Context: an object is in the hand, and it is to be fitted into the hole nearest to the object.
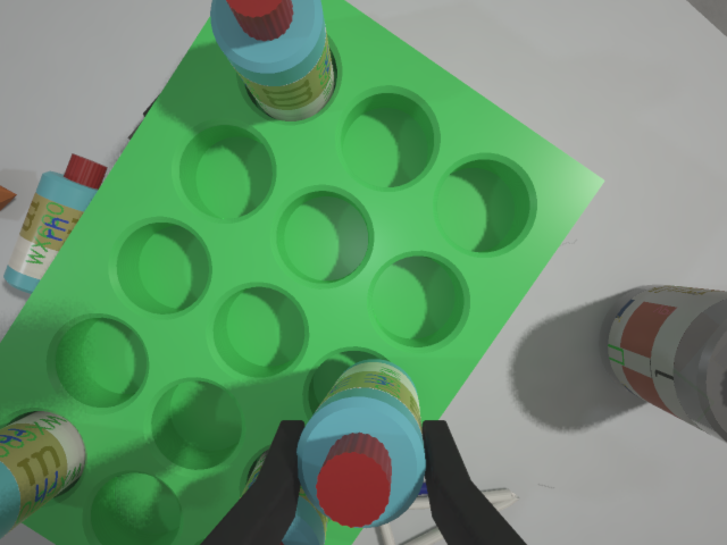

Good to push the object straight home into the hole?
No. Swing the object's tail end 6 degrees to the right and 4 degrees further from the camera, pivoting on its leading end. Shift the object 8 mm to the left. Then guide it straight in.
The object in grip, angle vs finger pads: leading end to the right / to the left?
Right
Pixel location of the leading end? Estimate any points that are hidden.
(375, 400)
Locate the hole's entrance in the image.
(353, 397)
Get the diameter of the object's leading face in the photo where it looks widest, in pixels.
76
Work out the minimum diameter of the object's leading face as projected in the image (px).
73
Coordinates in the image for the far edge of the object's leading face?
(375, 438)
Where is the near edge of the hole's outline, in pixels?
(353, 351)
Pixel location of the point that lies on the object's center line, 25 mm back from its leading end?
(369, 422)
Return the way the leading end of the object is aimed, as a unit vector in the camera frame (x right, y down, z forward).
[0.10, 0.03, 0.99]
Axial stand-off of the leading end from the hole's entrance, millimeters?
4 mm
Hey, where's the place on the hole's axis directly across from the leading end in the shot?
(353, 400)
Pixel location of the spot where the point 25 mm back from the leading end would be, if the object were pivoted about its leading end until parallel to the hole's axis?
(377, 428)
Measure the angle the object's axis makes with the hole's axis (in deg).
7
